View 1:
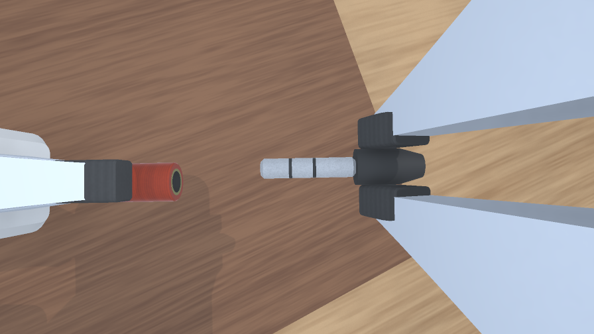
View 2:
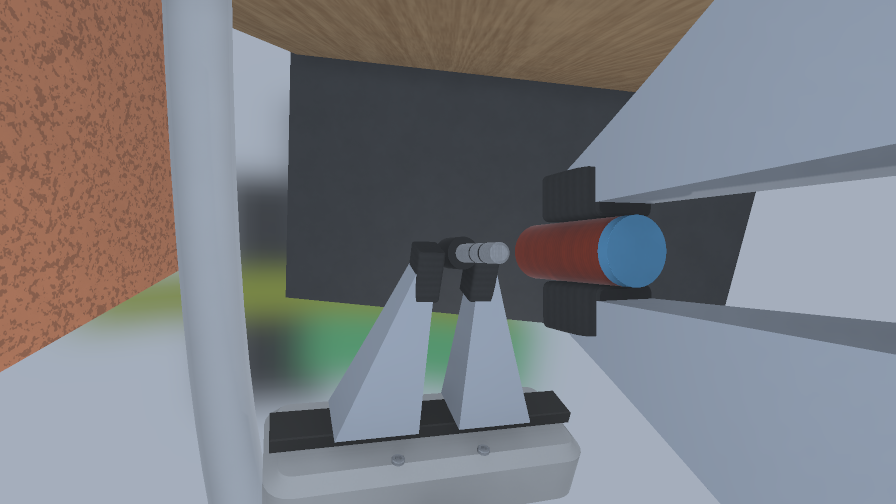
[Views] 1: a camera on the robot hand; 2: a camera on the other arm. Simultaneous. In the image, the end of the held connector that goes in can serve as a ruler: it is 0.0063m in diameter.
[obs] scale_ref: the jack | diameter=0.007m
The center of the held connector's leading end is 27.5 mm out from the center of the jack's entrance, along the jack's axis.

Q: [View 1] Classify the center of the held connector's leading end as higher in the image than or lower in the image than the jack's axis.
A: higher
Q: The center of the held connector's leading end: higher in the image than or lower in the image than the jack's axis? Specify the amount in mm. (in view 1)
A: higher, 3.7 mm
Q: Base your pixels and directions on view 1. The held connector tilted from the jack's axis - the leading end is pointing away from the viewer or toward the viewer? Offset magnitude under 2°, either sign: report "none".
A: none
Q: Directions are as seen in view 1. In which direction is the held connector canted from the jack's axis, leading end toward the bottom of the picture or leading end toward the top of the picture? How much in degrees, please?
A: 0°
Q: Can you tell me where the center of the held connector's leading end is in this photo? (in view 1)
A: [261, 168]
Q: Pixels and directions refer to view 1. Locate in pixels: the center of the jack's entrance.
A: [176, 181]
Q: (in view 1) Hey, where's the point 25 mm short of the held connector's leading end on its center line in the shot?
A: [339, 167]
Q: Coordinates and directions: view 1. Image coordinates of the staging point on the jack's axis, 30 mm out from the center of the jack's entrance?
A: [269, 180]
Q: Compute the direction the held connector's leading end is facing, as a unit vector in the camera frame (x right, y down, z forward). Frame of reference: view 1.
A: [-1.00, 0.02, 0.02]
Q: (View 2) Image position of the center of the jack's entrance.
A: [538, 251]
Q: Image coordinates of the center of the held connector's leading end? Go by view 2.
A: [501, 252]
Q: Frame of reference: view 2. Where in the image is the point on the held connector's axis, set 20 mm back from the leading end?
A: [474, 253]
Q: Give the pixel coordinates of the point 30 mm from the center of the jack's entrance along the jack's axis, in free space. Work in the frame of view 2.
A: [485, 252]
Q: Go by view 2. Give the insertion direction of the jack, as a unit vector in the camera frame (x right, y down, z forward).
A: [0.34, 0.00, -0.94]
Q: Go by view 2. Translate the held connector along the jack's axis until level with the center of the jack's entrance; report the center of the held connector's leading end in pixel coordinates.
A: [551, 252]
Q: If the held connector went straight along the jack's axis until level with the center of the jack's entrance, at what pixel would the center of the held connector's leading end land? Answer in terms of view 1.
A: [176, 170]
